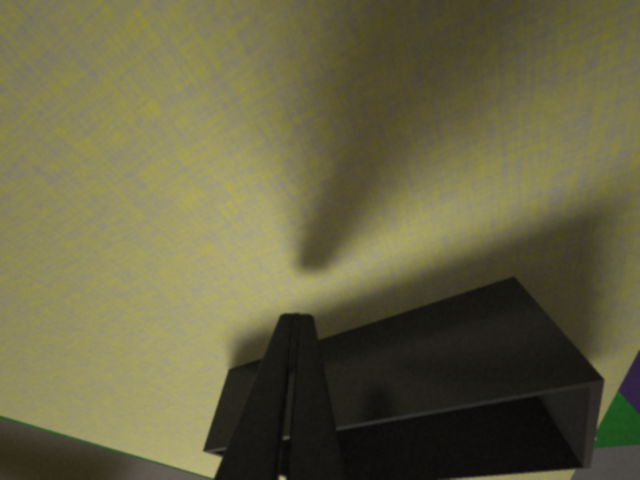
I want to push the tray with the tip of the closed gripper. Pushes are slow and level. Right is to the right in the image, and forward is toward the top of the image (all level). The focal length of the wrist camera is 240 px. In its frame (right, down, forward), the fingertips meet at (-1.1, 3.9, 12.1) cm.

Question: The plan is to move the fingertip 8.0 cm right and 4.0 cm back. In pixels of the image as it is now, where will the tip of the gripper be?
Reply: (433, 360)

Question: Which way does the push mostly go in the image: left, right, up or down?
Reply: right

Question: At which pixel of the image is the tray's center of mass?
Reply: (388, 400)

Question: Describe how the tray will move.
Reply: It slides, and turns clockwise by about 20° (seen from above).

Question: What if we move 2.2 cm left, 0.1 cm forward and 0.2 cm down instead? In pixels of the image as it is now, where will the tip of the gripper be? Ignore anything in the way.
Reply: (254, 312)

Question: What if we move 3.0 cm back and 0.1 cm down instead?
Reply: (300, 347)

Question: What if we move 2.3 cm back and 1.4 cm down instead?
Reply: (301, 321)

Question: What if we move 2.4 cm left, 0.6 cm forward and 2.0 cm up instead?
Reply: (236, 347)

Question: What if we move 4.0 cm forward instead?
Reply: (292, 257)
